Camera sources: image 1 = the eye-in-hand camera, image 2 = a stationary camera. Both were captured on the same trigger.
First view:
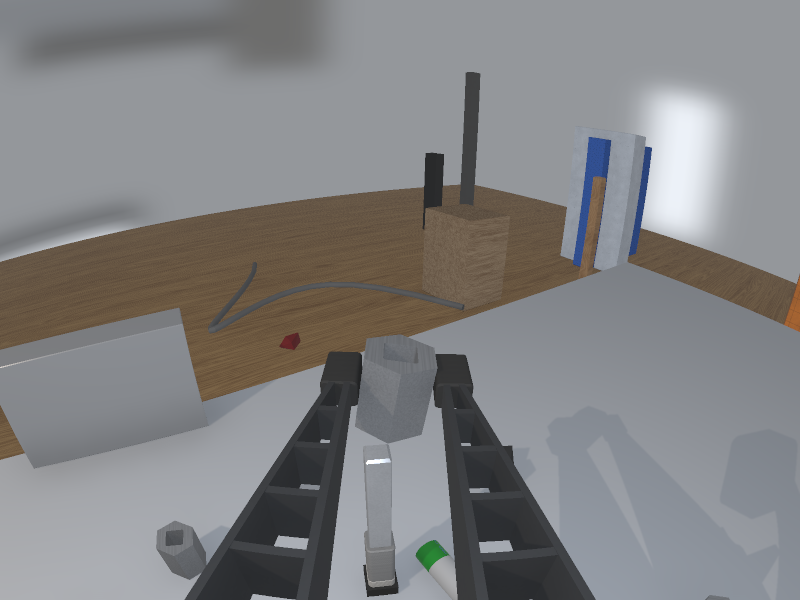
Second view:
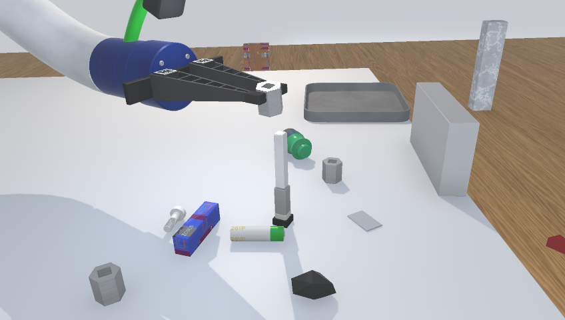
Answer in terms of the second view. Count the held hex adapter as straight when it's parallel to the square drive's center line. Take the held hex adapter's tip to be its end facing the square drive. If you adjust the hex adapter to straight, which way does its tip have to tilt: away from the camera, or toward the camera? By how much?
Toward the camera, 7 degrees
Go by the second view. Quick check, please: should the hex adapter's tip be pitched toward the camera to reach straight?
Yes
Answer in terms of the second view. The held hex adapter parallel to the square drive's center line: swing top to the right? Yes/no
Yes
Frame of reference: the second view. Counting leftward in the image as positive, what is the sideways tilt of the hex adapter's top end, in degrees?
3°
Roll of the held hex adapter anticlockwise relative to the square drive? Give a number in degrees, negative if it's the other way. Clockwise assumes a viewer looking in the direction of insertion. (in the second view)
-9
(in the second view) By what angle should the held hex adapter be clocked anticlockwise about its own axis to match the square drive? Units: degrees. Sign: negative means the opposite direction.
9
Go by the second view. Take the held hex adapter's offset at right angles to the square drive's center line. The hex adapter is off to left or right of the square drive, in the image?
Left
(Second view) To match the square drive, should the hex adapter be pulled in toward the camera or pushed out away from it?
Pulled in
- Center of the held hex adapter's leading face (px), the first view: (388, 419)
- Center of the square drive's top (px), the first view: (377, 452)
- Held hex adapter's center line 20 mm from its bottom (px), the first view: (398, 366)
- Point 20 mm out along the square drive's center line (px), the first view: (376, 408)
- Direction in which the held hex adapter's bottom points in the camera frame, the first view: [-0.16, 0.91, 0.38]
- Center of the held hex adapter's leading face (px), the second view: (271, 111)
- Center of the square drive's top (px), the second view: (280, 132)
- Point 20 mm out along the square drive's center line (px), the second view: (279, 112)
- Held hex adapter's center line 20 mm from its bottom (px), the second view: (268, 90)
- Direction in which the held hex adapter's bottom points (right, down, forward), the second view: [0.08, 0.83, 0.55]
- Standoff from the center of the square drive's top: 20.8 mm
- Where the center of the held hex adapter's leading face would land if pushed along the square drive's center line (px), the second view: (271, 132)
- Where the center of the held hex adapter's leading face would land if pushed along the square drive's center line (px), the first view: (388, 465)
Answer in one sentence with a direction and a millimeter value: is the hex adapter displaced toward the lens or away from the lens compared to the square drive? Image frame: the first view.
It is displaced 6.8 mm toward the lens.
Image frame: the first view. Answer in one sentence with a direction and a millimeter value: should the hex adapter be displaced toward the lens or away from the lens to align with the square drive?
It should be displaced 6.8 mm away from the lens.
